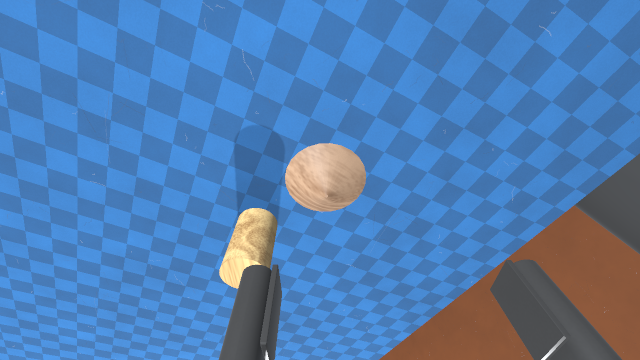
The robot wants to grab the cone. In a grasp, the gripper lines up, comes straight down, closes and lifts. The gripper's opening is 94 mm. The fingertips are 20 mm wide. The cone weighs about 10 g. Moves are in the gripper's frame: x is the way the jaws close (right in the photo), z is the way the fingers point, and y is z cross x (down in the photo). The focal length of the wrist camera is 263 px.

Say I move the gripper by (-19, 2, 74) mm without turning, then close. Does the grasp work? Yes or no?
No
